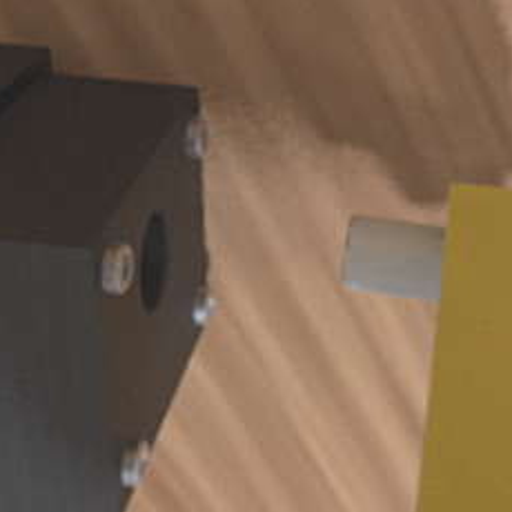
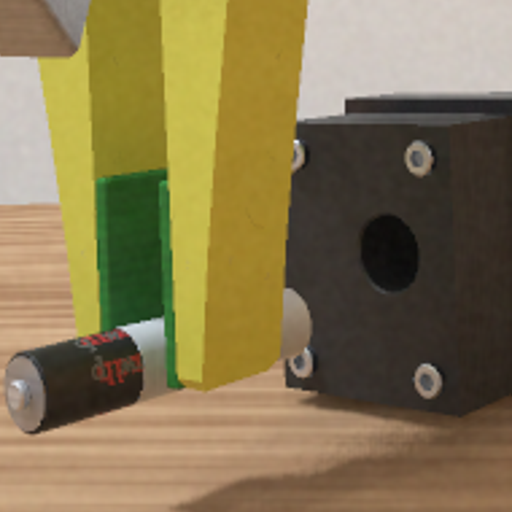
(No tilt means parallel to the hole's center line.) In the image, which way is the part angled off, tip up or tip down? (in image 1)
Tip up

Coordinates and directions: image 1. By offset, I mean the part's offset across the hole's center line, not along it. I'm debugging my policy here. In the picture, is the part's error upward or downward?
Upward

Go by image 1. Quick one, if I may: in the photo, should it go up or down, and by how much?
Down, 3.5 mm

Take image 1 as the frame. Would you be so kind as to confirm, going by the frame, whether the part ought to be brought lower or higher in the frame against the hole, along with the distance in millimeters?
Lower, 3.5 mm

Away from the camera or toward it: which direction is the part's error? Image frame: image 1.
Away from the camera.

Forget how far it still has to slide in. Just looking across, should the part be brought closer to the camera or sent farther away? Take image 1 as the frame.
closer
